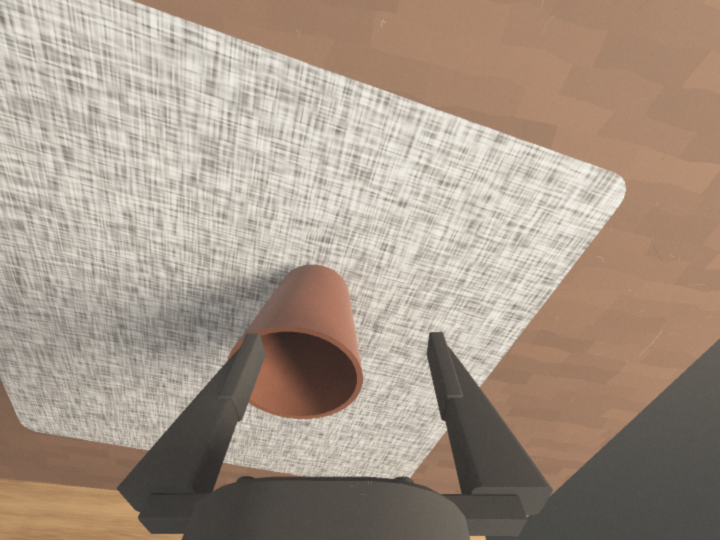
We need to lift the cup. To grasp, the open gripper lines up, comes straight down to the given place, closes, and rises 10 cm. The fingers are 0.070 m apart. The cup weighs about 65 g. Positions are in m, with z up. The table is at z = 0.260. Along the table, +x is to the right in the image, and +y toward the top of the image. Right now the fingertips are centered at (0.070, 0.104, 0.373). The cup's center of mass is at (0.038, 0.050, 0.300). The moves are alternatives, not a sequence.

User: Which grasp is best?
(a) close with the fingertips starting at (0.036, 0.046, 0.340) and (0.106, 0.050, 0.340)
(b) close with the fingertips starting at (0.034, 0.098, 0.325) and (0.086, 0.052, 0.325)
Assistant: (a)

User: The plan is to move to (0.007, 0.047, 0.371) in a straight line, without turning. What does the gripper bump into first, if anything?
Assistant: Nothing

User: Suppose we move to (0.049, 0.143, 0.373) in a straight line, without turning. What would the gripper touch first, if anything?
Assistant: Nothing
